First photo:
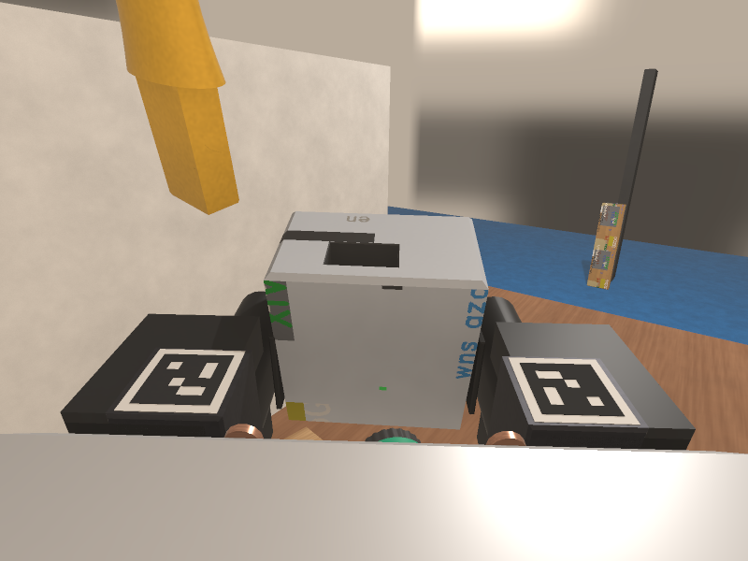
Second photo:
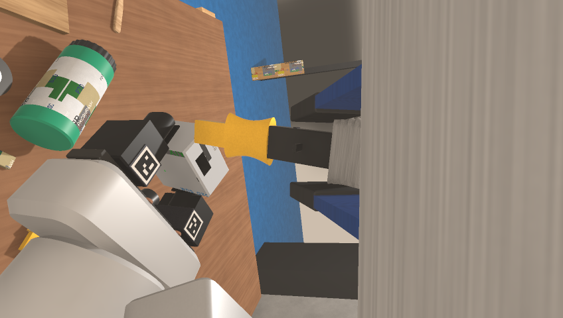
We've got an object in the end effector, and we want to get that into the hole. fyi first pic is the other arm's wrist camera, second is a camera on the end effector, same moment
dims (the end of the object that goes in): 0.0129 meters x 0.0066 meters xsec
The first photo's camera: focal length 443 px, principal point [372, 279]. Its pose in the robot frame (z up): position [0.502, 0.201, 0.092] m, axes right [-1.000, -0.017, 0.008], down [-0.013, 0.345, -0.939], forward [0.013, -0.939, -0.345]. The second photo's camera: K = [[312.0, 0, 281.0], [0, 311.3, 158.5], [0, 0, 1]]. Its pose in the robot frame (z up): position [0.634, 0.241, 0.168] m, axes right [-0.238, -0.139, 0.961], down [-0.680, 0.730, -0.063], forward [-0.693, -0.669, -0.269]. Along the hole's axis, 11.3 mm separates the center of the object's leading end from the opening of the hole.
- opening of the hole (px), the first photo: [362, 253]
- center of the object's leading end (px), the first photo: [204, 198]
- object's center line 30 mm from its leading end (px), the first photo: [158, 13]
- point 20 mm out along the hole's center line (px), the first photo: [361, 157]
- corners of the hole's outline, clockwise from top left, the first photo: [330, 242], [398, 244], [397, 266], [324, 264]
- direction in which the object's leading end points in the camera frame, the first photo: [0.00, 0.80, 0.60]
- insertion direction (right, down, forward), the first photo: [0.00, 0.80, 0.60]
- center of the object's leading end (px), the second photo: [198, 131]
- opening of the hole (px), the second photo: [203, 164]
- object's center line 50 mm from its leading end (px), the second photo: [275, 142]
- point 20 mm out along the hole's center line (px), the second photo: [228, 169]
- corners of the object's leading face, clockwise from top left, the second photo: [194, 120], [202, 120], [201, 141], [194, 142]
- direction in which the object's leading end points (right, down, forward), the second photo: [-0.88, -0.15, 0.45]
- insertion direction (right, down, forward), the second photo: [-0.88, -0.15, 0.45]
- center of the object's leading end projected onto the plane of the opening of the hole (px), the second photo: [183, 128]
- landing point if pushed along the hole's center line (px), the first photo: [217, 249]
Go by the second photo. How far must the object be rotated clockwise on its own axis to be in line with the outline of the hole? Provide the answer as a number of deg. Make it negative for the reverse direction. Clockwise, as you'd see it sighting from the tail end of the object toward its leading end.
-36.9
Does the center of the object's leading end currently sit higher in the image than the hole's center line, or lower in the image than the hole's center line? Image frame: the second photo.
higher
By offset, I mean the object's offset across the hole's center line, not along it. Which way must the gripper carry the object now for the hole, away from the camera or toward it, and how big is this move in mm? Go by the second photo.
Away from the camera, 22.6 mm.
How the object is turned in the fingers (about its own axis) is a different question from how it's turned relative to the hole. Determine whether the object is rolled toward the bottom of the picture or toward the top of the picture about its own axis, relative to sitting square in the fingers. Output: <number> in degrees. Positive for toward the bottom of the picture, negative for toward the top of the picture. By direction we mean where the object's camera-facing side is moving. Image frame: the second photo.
6.0
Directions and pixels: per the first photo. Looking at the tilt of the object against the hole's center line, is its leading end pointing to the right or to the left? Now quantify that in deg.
0.0°
